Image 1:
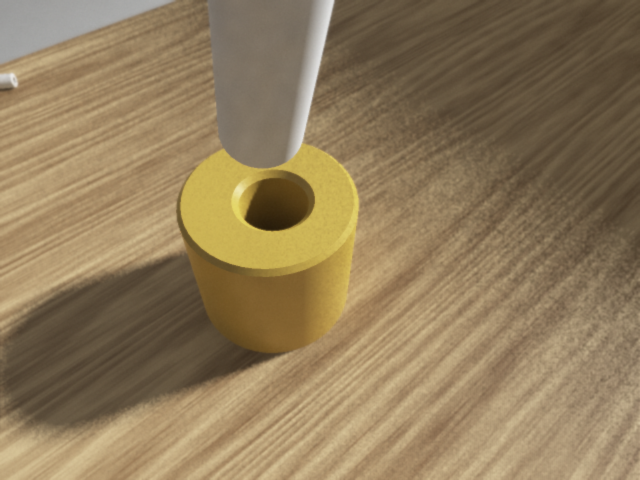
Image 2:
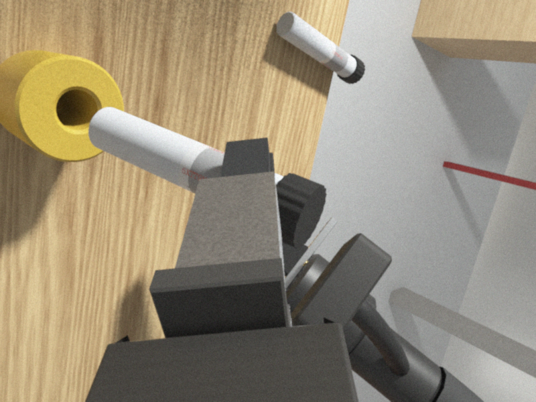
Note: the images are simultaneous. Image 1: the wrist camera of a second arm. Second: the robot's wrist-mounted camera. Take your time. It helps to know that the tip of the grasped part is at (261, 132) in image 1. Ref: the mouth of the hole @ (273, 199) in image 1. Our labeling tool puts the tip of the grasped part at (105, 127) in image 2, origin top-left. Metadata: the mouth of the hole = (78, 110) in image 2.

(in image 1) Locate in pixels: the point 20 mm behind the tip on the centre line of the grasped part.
(264, 87)
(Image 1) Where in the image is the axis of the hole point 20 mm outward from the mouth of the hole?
(270, 154)
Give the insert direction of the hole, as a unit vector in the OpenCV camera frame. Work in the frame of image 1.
[-0.03, 0.60, 0.80]
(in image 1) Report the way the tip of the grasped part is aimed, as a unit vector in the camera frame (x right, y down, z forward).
[-0.15, 0.32, 0.93]
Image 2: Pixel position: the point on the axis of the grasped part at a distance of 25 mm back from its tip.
(140, 142)
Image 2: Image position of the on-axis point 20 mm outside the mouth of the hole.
(93, 116)
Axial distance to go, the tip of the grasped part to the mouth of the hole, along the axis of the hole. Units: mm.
32 mm
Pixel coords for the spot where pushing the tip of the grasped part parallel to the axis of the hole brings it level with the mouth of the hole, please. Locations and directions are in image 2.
(81, 117)
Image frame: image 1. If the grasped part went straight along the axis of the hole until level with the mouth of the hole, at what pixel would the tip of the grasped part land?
(267, 208)
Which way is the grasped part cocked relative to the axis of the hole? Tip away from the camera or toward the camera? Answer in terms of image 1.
away
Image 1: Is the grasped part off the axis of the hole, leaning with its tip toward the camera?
no
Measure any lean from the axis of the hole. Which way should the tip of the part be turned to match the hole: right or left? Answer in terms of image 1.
Right
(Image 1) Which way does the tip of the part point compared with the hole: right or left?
Left
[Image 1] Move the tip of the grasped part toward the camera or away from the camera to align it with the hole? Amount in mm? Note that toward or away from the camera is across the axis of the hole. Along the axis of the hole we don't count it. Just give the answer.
away, 4 mm
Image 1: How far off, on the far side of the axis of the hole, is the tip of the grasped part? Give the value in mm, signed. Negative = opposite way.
-4
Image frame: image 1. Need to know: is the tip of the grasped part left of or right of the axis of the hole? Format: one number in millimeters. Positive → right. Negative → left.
-2
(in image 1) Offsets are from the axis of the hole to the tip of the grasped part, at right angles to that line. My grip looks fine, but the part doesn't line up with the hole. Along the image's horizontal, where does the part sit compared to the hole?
To the left of it.
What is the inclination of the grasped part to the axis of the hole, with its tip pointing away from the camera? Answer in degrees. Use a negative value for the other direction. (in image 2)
-19
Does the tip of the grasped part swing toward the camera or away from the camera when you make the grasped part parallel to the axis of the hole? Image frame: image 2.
away
